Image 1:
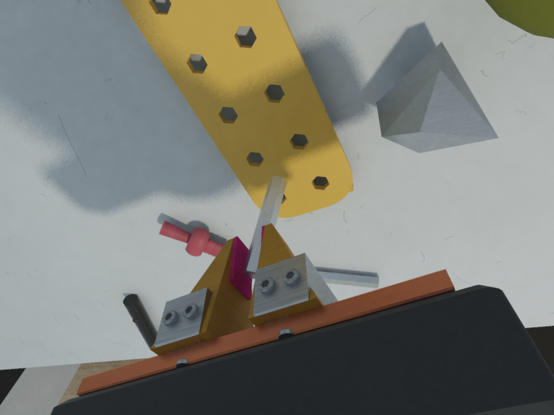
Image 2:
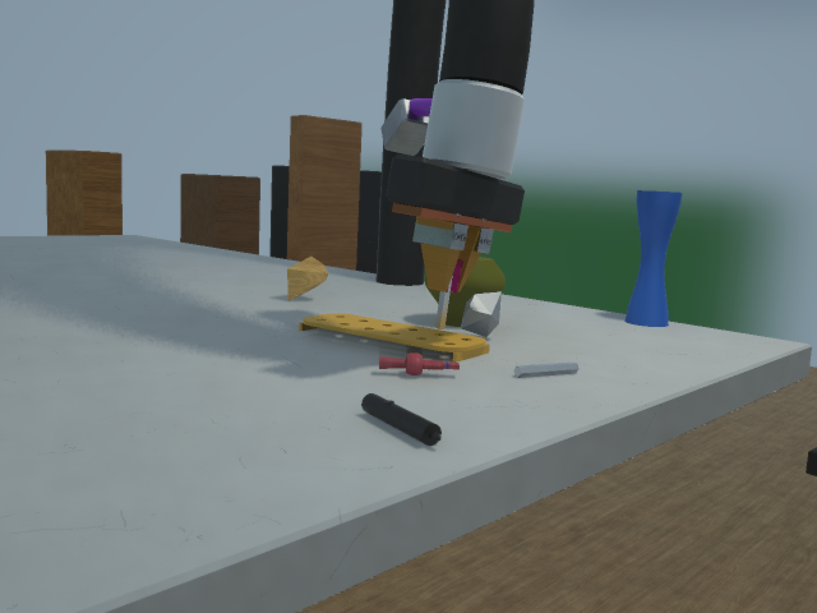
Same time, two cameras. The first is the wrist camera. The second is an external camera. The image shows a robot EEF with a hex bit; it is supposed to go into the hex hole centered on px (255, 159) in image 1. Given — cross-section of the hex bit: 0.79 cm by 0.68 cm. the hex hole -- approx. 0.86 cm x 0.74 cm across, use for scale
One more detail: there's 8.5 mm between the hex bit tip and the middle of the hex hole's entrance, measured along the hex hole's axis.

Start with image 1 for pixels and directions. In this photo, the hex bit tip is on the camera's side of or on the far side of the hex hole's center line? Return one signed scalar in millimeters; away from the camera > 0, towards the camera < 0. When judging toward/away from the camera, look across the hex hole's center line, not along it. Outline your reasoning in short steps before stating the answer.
Image 1: tip at (278, 179), hex hole at (255, 159)
Image 2: tip at (440, 327), hex hole at (421, 338)
Let g be the gap along the axis, d the offset away from image 1's camera, and s the offset to the right in image 1
s ≈ 12.8 mm
In image 1 it looks 5.2 mm out along the axis: 0.53 g + 0.84 d - 0.06 s = 5.2
In image 2 it looks 8.7 mm out along the axis: 0.98 g - 0.19 d + 0.05 s = 8.7
Solving: g = 8.6 mm, d = 1.7 mm
So: 1.7
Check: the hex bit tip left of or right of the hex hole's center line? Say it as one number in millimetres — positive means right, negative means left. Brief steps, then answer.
Tip at (278, 179), hex hole at (255, 159)
Gap along the axis ≈ 8.5 mm
Pushed straight in, it lands at (280, 169)
Its miss has a component of 27.5 px right
Scale that way ≈ 2.15 px/mm
Offset = 27.5 / 2.15 = 12.8 mm
So: 12.8
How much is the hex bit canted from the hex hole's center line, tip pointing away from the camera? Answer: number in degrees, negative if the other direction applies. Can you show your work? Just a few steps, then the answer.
If it were straight, the hex bit would be seen about 34° from end-on
It's seen about 56° from end-on
Its rear end leans 56 - 34 = 22° away from the camera, so its tip points towards the camera
So: -22
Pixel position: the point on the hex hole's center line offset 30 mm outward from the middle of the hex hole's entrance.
(242, 197)
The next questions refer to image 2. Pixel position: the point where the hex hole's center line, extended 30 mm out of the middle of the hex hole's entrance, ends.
(423, 296)
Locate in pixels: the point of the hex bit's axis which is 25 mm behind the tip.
(444, 296)
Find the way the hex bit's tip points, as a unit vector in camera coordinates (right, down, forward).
[-0.10, 0.86, 0.50]
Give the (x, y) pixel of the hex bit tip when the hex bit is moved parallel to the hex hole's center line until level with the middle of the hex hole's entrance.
(439, 339)
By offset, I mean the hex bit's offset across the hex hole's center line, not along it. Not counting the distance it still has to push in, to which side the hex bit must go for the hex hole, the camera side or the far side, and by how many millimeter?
To the camera side, 1.8 mm.
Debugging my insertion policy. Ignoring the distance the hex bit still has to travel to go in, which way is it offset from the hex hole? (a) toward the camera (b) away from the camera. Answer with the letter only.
b
